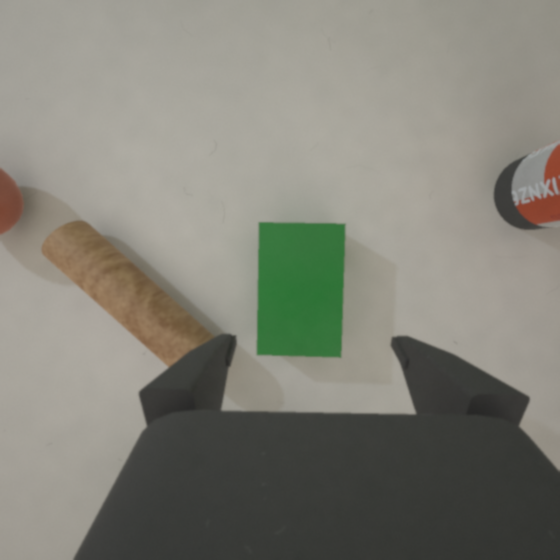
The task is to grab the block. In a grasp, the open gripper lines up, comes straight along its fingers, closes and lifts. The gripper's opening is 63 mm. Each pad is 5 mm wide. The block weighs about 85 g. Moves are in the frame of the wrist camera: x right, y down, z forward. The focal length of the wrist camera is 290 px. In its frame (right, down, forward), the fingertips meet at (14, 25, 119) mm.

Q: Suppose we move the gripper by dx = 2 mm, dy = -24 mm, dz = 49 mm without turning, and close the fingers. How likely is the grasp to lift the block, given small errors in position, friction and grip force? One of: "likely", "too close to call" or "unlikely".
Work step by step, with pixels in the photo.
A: Open fingertips: (253, 281) and (362, 281)
Their height above the table: 18 mm
Way in: clear.
The fingers overlap it by 11 mm from their tips.
Width at the pads: 47 mm
Once gripped, the pads press on it head-on.
Weight: about 85 g
Center of mass: (299, 288)
The pads can hold that.
Answer: likely

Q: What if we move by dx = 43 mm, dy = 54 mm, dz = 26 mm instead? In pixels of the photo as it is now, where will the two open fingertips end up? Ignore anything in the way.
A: (328, 434) and (455, 437)

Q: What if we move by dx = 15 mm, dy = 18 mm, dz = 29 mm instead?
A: (275, 362) and (399, 364)
